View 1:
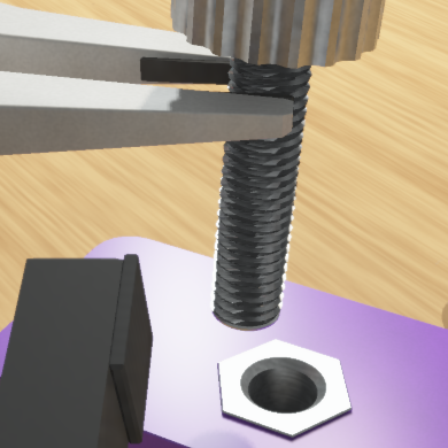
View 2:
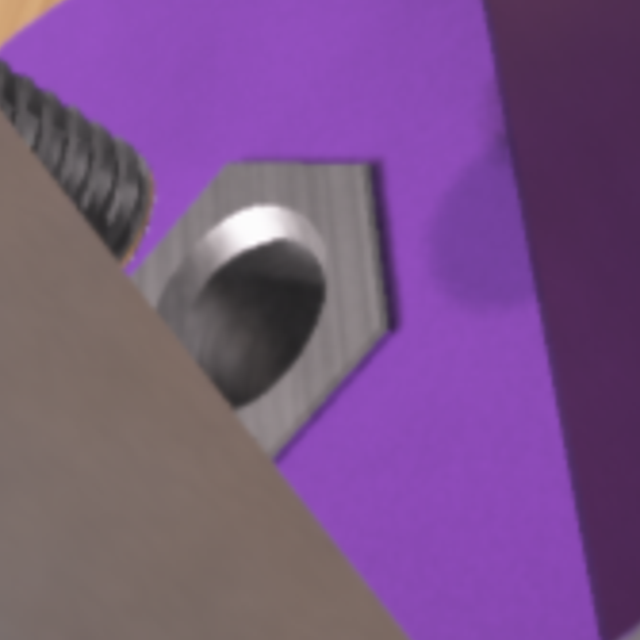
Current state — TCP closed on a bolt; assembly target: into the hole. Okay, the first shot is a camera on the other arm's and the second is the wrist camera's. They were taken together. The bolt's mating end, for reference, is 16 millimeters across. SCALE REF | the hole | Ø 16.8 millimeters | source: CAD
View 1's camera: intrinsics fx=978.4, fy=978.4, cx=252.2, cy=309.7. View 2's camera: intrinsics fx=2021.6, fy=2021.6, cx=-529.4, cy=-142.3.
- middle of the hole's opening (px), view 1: (283, 384)
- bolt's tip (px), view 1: (245, 311)
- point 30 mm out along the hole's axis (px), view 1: (292, 281)
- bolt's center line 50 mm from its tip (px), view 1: (267, 102)
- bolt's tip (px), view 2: (90, 233)
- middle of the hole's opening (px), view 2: (233, 311)
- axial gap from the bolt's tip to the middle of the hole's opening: 2.3 cm
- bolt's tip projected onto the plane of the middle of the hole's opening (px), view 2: (292, 364)
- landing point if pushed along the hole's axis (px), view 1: (241, 388)
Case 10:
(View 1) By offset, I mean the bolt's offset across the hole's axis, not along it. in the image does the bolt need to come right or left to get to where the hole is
right
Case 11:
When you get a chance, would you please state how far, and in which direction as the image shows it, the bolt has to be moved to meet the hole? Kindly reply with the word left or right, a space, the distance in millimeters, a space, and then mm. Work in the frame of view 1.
right 10 mm
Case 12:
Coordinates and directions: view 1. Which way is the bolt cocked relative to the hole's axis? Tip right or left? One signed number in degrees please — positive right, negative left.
-2.2
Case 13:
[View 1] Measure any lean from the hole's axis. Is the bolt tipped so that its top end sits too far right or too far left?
right
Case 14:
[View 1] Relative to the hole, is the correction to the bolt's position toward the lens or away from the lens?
Away from the lens
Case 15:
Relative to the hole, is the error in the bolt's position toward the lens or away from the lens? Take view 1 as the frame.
Toward the lens
